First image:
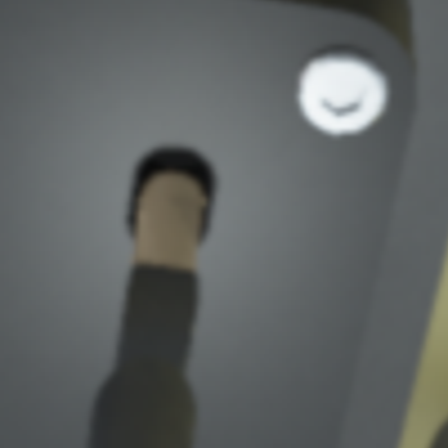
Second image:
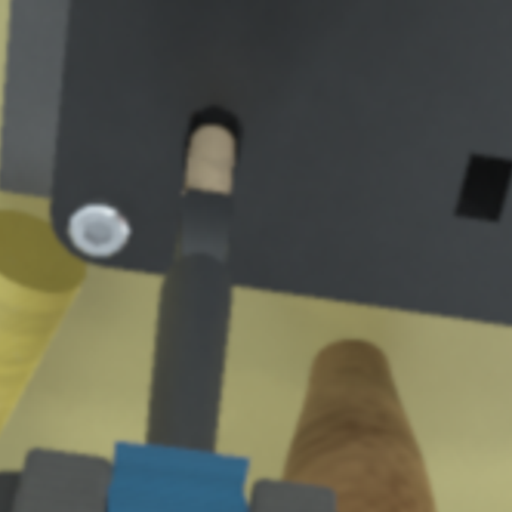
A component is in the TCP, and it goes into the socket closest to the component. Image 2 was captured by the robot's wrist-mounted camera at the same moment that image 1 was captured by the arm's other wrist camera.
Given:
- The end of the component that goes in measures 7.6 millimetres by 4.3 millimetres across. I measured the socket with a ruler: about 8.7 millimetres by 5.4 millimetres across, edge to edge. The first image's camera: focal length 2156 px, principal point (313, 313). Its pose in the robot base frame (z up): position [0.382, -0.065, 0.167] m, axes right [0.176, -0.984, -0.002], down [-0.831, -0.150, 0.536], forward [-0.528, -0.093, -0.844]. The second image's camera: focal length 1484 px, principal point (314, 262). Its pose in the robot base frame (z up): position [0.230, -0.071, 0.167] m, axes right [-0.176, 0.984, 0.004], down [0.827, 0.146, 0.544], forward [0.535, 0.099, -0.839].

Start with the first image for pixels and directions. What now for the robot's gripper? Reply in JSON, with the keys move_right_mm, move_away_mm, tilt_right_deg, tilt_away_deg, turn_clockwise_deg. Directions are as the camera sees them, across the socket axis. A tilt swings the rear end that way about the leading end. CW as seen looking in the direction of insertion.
{"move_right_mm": 0.0, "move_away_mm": 0.0, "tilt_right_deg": 0, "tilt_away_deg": 0, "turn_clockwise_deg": 0}

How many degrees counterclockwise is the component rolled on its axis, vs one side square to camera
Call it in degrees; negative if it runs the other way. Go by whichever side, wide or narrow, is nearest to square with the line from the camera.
-2
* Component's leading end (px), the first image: (169, 217)
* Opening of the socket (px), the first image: (171, 201)
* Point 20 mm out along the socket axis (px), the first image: (153, 354)
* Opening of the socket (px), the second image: (211, 145)
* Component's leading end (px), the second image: (210, 157)
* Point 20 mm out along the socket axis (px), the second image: (199, 249)
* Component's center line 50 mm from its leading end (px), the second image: (176, 488)
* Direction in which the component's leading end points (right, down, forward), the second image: [-0.01, -0.55, 0.84]
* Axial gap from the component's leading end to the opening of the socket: 2.4 mm
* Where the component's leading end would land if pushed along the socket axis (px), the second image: (211, 146)
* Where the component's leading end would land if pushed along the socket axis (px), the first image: (171, 201)
